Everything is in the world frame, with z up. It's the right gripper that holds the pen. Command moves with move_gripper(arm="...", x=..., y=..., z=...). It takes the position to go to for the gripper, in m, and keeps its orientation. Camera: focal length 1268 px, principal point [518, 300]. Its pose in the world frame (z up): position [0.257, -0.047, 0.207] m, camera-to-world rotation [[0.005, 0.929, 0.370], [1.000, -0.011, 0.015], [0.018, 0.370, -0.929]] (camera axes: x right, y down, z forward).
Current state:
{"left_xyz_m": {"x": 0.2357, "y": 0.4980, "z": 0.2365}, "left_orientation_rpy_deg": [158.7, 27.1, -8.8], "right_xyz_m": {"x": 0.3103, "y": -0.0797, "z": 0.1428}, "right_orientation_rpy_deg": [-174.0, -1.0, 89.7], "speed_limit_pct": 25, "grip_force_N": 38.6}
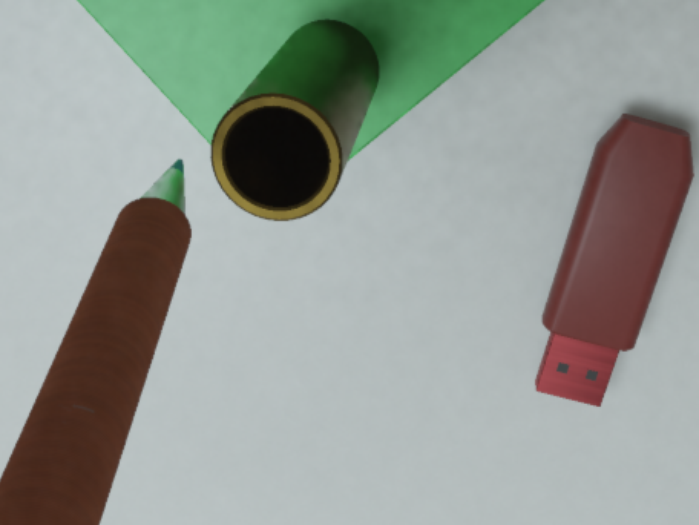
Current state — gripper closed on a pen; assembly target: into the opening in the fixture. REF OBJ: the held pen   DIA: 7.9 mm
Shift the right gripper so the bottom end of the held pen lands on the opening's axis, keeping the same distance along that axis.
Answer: move_gripper(arm="right", x=0.3109, y=-0.0687, z=0.1428)
